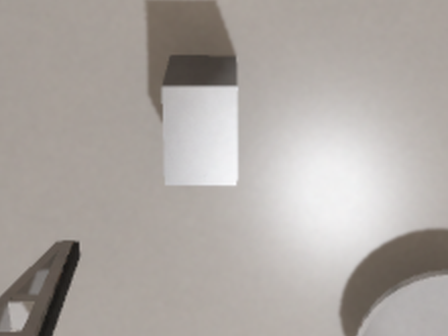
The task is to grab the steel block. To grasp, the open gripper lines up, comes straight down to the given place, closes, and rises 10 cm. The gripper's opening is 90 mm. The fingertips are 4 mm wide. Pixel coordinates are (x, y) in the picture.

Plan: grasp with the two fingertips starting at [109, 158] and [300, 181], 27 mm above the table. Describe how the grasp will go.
It slips out as the fingers close.
